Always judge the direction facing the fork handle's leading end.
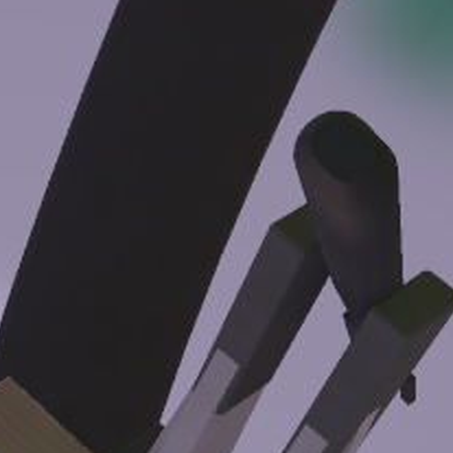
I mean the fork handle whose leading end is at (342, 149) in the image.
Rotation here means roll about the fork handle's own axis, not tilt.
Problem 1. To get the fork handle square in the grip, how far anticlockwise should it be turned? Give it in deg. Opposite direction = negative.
+6

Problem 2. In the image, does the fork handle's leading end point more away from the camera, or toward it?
toward

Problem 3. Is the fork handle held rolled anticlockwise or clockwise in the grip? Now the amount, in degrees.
clockwise, 6 deg
